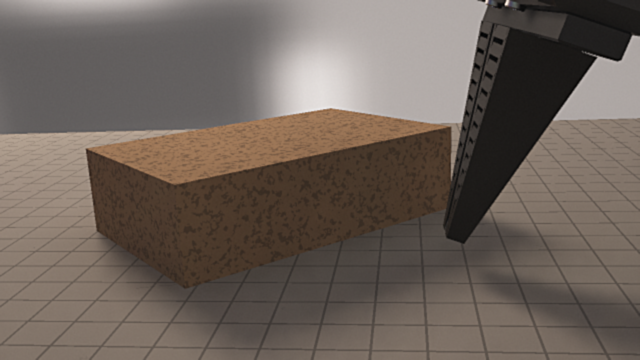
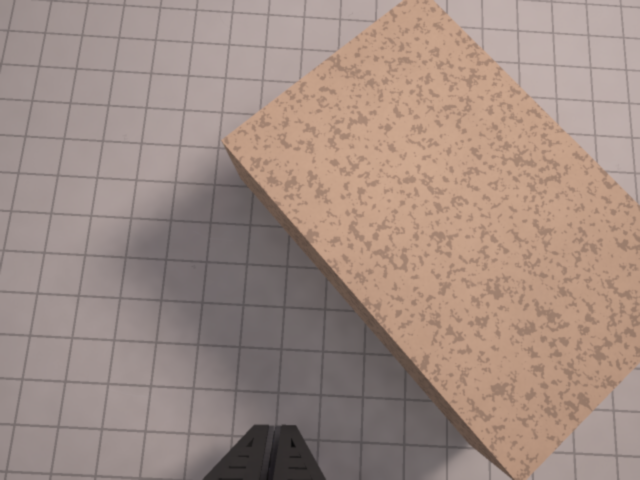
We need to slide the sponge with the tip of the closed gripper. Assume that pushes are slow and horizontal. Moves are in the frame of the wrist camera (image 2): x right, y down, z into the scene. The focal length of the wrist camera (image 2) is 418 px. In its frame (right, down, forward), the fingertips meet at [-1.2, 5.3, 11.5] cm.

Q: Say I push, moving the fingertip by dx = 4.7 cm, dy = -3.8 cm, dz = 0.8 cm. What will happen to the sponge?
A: It slides, and turns counterclockwise by about 20° (seen from above).
